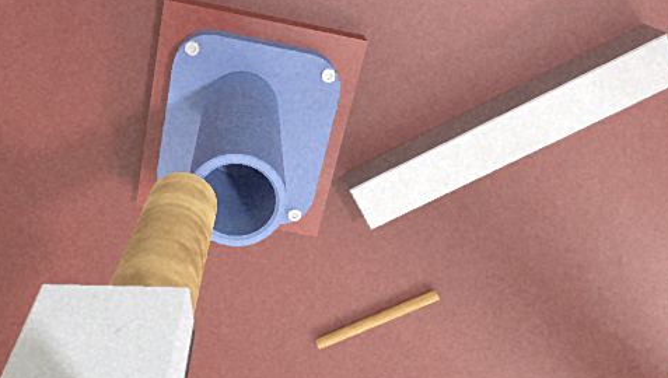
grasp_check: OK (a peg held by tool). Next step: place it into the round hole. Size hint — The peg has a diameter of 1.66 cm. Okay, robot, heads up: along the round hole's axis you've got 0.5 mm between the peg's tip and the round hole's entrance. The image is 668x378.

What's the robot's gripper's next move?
Swing the peg's back end 3° right, pivoting on its leading end. Move the peg 13 mm right and 2 mm closer to the camera. Then guide it straight in.
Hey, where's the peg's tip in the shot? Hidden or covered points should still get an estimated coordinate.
(182,203)
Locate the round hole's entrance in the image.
(235,202)
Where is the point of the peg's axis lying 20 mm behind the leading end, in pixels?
(170,242)
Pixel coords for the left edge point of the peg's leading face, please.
(148,198)
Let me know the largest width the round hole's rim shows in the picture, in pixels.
80
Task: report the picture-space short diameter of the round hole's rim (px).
72
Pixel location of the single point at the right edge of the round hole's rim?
(275,207)
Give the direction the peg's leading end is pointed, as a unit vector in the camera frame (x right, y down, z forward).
[0.02, -0.43, 0.90]
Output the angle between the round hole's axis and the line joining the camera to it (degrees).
25
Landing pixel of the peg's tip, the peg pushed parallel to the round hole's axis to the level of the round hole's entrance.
(183,202)
